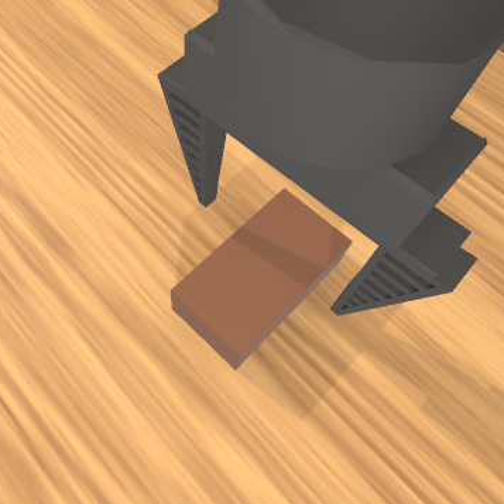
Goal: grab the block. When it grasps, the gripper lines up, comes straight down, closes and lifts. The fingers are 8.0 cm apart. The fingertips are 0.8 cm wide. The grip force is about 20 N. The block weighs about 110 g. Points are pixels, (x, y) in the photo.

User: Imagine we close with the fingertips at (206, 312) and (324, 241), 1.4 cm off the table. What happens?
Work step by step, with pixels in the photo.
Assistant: Way in: a finger hits the block at (335, 236).
Answer: A finger hits the block on the way in.
